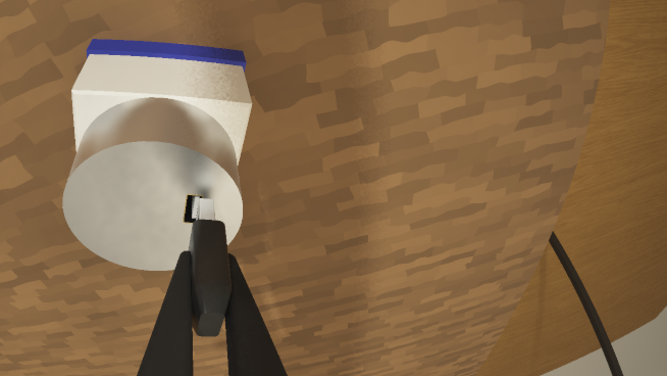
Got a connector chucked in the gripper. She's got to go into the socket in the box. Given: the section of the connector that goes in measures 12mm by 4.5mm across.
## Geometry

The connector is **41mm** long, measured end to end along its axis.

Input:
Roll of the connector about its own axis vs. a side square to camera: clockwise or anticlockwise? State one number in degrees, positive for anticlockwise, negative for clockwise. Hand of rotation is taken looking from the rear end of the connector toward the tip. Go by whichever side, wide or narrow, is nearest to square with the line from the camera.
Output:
-10.1
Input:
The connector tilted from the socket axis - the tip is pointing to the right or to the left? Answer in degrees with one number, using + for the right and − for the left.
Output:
-0.8
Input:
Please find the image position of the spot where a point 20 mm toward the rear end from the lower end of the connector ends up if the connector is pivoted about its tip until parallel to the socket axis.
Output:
(205, 263)
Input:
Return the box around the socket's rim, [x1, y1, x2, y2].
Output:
[183, 194, 202, 223]
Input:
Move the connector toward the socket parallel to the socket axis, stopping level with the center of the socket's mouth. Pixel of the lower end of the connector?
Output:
(203, 206)
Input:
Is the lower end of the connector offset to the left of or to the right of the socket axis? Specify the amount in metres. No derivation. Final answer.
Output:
0.0036 m right
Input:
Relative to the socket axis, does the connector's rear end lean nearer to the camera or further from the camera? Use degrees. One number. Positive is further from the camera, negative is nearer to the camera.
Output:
-3.0
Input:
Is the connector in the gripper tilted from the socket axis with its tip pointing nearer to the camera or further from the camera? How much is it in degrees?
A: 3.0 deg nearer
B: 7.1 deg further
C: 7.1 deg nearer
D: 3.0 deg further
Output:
D
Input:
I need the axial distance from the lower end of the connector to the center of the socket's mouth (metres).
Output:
0.0030
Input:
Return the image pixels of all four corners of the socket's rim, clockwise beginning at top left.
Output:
(187, 194), (202, 196), (197, 223), (183, 222)
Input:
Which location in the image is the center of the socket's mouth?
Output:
(192, 209)
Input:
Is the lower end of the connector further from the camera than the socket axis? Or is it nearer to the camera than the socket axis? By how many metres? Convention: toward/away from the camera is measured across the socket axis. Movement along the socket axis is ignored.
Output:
0.0013 m nearer
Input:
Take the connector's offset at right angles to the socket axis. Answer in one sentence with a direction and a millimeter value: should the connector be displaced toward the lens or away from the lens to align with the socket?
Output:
It should be displaced 1.3 mm away from the lens.
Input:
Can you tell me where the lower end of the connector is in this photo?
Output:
(204, 212)
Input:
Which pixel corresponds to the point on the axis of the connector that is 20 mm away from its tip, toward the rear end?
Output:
(206, 260)
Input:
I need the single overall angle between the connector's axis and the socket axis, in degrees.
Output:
3.1
